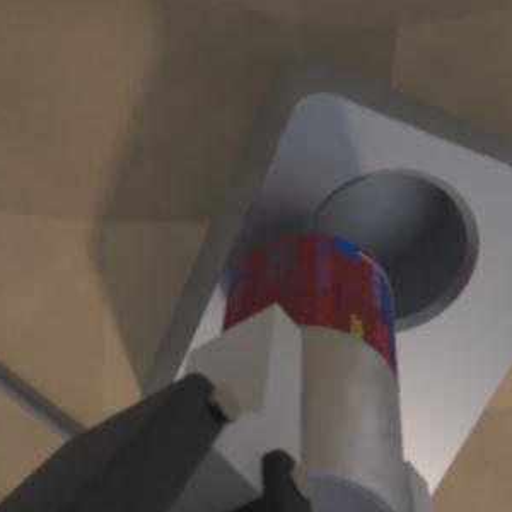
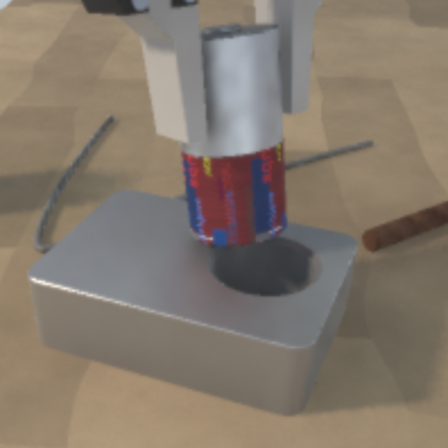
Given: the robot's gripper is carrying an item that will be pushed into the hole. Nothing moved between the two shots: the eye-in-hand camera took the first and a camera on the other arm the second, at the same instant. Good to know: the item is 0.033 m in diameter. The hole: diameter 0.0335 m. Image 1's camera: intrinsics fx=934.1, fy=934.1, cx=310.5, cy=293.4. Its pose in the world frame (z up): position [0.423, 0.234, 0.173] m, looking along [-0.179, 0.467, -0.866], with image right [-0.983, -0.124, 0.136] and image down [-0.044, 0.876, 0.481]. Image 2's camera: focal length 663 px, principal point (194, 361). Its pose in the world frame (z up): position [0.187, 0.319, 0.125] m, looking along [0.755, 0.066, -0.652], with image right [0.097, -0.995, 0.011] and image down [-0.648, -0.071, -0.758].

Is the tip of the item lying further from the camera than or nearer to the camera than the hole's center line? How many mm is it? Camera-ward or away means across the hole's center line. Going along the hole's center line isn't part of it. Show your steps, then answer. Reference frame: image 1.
Image 1: tip at (310, 302), hole at (389, 255)
Image 2: tip at (238, 228), hole at (264, 263)
Let g be the gap along the axis, d the offset away from image 1's camera, and s the offset to the right in image 1
s ≈ -18.1 mm
In image 1 it looks 1.8 mm out along the axis: 0.49 g + 0.87 d + 0.08 s = 1.8
In image 2 it looks 11.2 mm out along the axis: 0.85 g - 0.25 d - 0.47 s = 11.2
Solving: g = 3.7 mm, d = 1.7 mm
Answer: Further, 1.7 mm
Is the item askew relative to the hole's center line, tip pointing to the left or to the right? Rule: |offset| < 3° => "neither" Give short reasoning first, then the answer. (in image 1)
Tip at (310, 302)
30 mm back along its center line: (304, 404)
If it were straight, that would be at (333, 387)
The difference has a component of 33.6 px to the left
At about 5.78 px/mm, that's 33.6 / 5.78 = 5.8 mm
Its back end leans asin(5.8 / 30) = 11° that way, so its tip points to the right
Answer: Right
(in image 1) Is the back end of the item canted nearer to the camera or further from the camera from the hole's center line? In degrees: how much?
Further, 3°
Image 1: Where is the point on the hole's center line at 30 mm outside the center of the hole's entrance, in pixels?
(425, 332)
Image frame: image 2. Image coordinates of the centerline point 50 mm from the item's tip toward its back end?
(225, 71)
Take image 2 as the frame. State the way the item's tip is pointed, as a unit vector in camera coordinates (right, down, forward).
[0.11, 0.85, 0.52]
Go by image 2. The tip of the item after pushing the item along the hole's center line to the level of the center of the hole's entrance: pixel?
(238, 237)
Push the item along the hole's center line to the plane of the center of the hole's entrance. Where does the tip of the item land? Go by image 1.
(307, 293)
